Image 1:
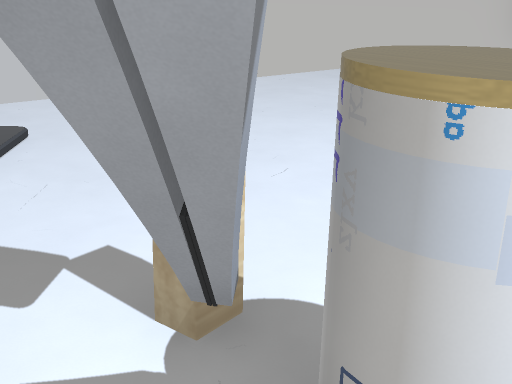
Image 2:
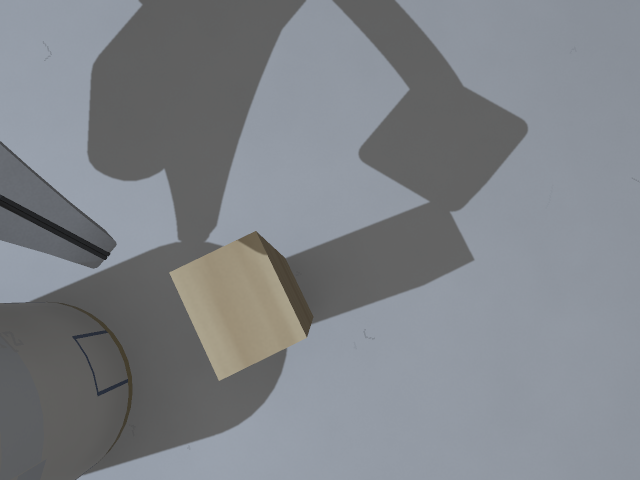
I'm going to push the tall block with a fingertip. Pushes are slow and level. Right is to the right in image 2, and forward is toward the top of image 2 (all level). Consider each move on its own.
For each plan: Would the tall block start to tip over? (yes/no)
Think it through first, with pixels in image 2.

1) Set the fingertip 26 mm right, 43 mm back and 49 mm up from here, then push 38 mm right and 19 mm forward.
Center of mass: [262, 301]
Path: [124, 408] to [277, 333]
The push is 91 mm up, and the edge of the base is 13 mm past the center of mass.
Tipping takes table friction over about 0.1, and most tables have more.
Answer: yes

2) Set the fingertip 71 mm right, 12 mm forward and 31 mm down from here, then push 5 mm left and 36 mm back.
Center of mass: [262, 301]
Path: [309, 226] to [297, 316]
The push is 11 mm up, and the edge of the base is 13 mm past the center of mass.
Tipping takes table friction over about 1.2, and most tables have less.
Answer: no
